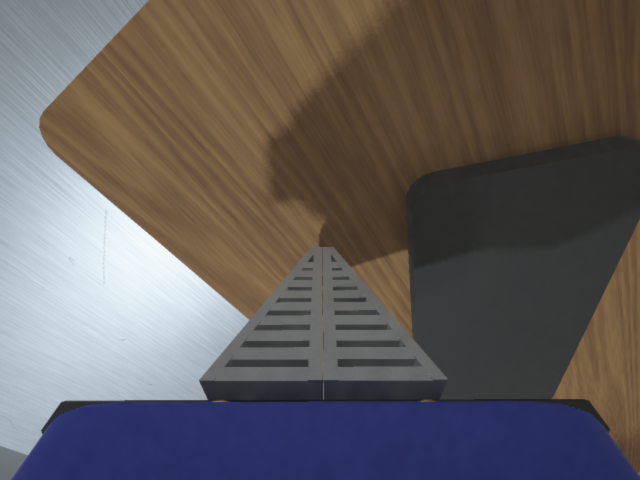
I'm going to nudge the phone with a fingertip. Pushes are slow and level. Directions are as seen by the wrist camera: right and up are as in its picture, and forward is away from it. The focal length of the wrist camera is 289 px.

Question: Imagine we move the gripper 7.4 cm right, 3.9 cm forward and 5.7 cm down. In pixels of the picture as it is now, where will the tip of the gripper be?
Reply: (472, 373)

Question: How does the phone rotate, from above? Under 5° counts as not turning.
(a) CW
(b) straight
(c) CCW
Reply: c
